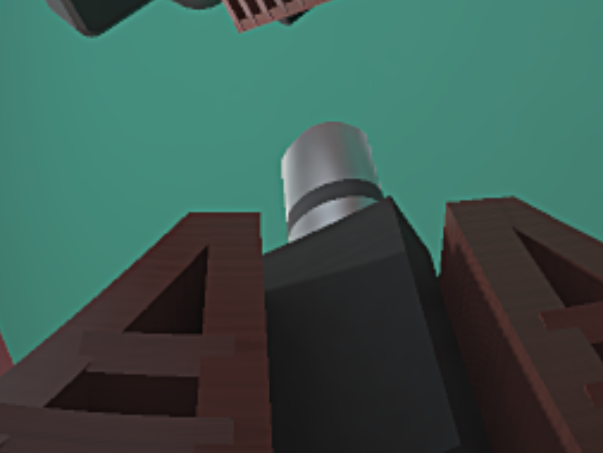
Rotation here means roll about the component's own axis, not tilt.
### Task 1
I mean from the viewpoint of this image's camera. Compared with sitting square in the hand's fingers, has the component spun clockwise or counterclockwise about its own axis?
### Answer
Counterclockwise
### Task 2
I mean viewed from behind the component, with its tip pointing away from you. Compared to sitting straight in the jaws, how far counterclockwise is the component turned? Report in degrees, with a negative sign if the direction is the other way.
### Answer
+30
